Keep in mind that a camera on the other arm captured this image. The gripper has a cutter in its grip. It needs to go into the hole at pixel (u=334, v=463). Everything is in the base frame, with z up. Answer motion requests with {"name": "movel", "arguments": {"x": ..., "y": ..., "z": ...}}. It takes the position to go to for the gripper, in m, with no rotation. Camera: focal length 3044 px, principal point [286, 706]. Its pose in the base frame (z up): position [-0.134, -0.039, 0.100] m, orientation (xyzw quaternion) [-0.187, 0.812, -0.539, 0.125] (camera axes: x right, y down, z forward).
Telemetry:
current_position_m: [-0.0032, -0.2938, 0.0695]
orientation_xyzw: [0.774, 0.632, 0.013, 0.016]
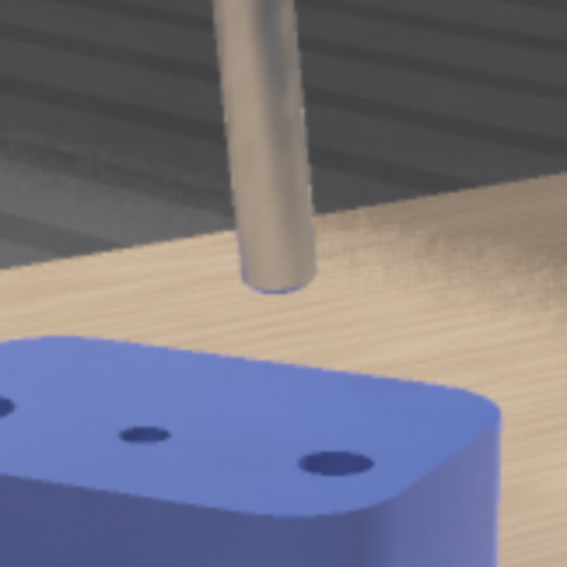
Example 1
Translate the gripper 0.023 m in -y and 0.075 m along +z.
{"name": "movel", "arguments": {"x": -0.0032, "y": -0.3168, "z": 0.1445}}

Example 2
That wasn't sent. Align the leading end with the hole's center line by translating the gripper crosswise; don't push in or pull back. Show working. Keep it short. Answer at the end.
Now at [-0.0032, -0.2938, 0.0695]
Move by [-0.0019, -0.0088, 0.0000]
x: -0.0032 - 0.0019 = -0.0051
y: -0.2938 - 0.0088 = -0.3026
z: 0.0695 + 0.0000 = 0.0695
=> {"name": "movel", "arguments": {"x": -0.0051, "y": -0.3026, "z": 0.0695}}

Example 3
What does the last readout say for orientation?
[0.774, 0.632, 0.013, 0.016]
